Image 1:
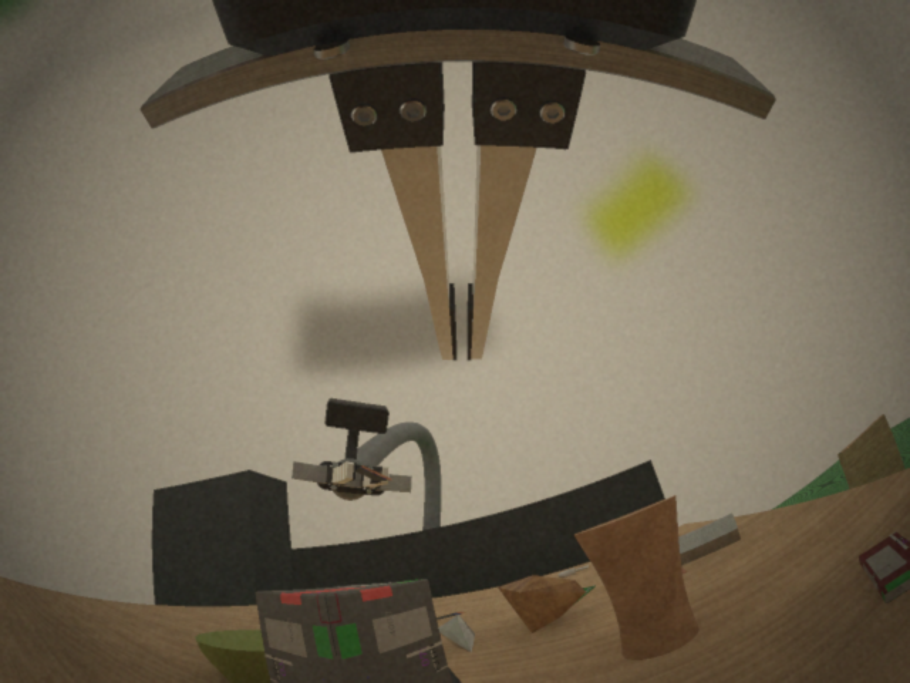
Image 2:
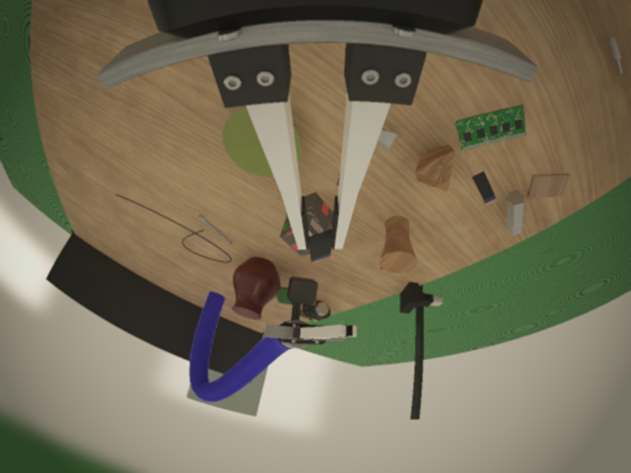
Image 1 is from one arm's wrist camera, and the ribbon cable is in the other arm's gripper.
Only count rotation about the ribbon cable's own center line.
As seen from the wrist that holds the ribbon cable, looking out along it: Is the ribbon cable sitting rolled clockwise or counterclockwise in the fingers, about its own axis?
Counterclockwise

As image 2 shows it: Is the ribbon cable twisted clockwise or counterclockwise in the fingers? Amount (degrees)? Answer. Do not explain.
Counterclockwise, 19°

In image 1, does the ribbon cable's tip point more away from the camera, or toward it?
Toward
